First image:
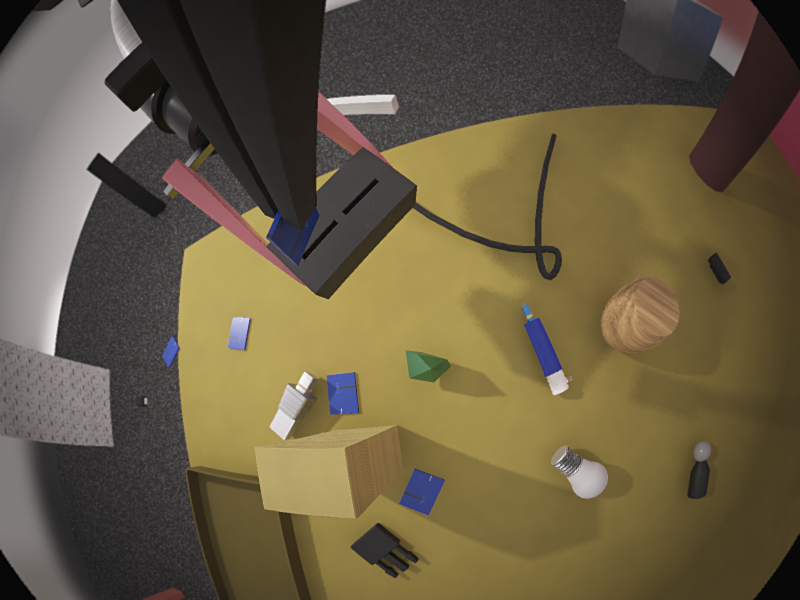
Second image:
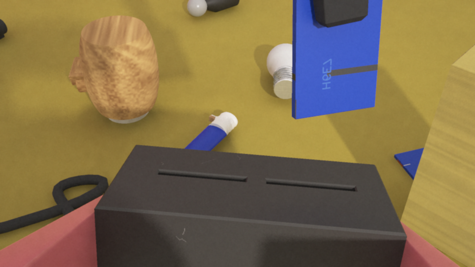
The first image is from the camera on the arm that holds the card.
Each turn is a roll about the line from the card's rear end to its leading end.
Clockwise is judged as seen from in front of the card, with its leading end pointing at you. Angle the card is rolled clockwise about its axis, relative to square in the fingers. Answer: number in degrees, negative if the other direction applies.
6
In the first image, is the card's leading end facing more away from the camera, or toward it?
Away
